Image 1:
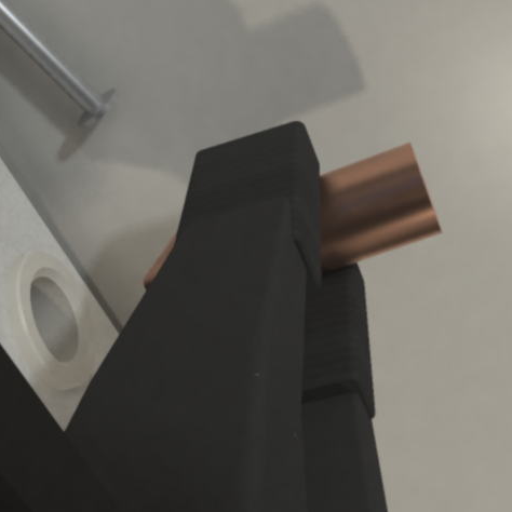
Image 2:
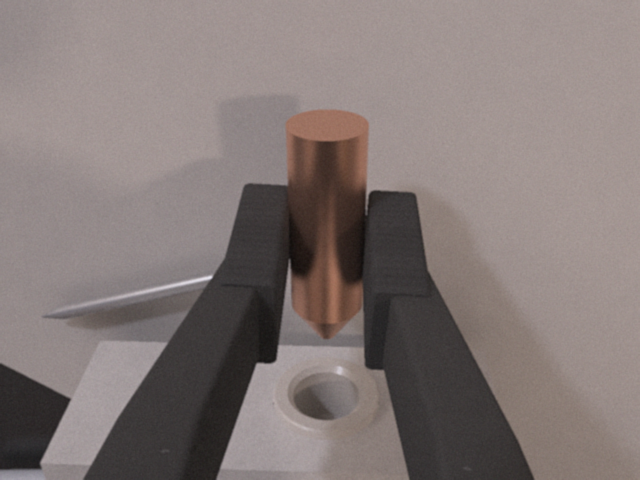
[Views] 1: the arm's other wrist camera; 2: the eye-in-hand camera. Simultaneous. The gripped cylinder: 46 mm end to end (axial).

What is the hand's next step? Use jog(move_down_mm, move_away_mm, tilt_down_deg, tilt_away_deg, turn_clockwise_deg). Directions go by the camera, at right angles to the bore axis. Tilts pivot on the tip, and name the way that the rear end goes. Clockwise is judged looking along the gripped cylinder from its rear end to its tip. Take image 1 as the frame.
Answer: jog(0.0, 0.0, 0, 0, 0)
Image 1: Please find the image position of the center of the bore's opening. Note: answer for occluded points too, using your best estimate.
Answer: [60, 316]
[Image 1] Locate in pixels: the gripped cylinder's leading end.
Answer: [148, 286]
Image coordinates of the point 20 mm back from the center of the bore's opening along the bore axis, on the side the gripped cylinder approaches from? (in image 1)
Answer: [171, 277]
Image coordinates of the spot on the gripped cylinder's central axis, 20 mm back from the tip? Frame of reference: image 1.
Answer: [264, 245]
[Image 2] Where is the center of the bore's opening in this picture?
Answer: [326, 391]
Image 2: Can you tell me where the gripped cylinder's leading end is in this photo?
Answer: [326, 334]
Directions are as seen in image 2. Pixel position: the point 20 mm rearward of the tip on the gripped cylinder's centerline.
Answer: [327, 252]
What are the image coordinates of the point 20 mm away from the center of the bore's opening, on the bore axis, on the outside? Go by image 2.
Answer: [326, 318]
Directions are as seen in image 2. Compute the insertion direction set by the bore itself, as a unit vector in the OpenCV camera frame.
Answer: [0.00, 0.85, 0.52]
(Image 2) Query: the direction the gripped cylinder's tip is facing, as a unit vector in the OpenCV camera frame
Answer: [0.00, 0.85, 0.52]
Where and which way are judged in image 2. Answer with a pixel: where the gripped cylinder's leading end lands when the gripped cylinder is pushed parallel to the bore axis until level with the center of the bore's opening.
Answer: [326, 391]
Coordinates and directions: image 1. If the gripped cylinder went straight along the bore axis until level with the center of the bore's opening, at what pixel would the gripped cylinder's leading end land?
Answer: [60, 316]
